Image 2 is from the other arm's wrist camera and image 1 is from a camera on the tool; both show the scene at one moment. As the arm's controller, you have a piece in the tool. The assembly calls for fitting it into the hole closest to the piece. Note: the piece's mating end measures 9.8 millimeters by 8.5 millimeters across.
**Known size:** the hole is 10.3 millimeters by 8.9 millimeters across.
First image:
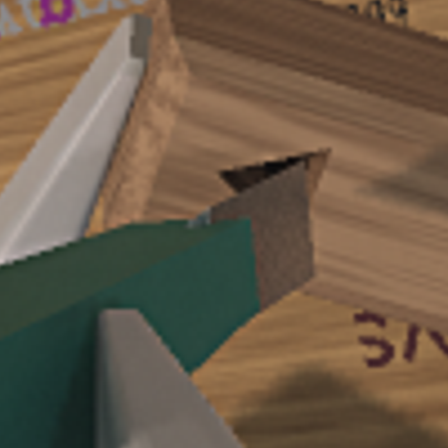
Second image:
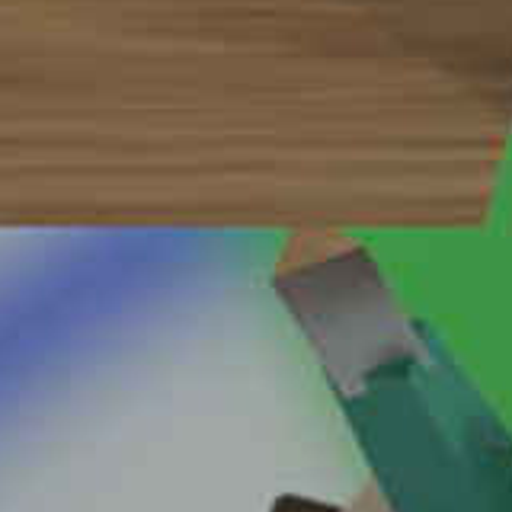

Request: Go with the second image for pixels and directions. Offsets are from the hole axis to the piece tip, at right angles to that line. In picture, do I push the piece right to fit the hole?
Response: No
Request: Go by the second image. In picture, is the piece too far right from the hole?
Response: Yes
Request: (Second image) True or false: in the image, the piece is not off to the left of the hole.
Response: True
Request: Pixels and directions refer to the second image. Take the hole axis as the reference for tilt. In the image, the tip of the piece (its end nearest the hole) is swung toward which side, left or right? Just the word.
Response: left
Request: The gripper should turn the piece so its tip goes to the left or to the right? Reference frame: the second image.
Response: So the tip goes to the right.
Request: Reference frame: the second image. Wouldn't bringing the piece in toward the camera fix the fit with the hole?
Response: Yes
